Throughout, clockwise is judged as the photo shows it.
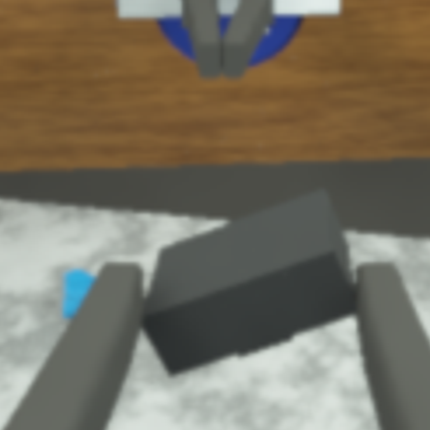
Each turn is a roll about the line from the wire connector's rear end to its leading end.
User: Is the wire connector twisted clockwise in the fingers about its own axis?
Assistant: no
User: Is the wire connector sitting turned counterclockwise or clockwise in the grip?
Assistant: counterclockwise
